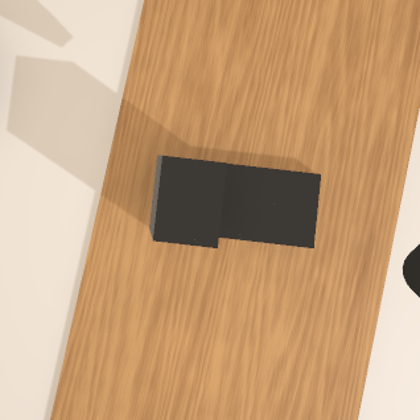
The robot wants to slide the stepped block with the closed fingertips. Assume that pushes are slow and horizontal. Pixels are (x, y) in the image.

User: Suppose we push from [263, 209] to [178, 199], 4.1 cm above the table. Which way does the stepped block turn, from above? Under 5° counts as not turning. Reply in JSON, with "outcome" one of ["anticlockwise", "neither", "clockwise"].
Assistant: {"outcome": "neither"}
